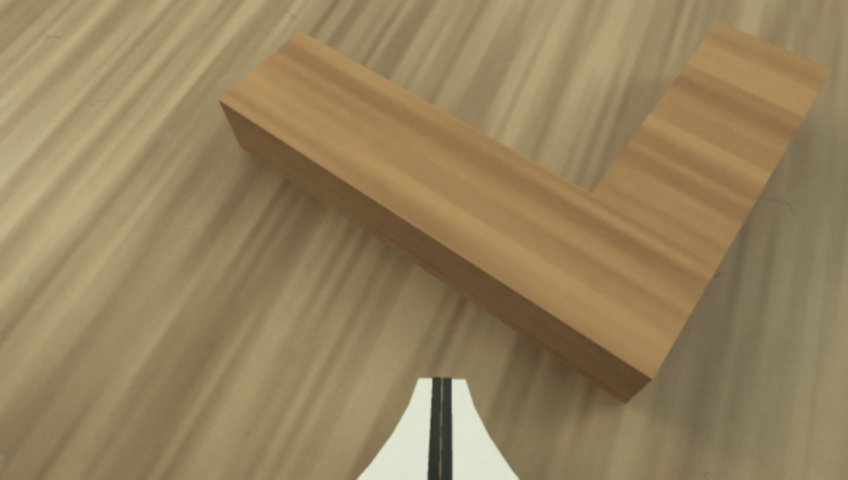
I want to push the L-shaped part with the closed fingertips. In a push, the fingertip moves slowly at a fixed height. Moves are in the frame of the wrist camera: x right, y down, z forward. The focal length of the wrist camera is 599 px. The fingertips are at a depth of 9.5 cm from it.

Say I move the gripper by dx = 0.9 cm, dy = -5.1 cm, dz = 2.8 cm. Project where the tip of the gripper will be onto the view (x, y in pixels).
(480, 122)

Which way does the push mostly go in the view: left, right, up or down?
up

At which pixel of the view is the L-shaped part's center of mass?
(541, 180)

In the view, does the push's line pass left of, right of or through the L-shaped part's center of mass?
Left of it

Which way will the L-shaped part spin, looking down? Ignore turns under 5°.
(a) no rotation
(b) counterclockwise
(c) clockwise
c

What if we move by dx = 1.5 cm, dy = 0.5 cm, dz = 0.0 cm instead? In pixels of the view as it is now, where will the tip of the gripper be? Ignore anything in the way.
(537, 445)

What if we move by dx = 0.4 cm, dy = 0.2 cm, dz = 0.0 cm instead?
(465, 423)

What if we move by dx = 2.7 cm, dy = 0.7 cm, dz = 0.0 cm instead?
(611, 457)
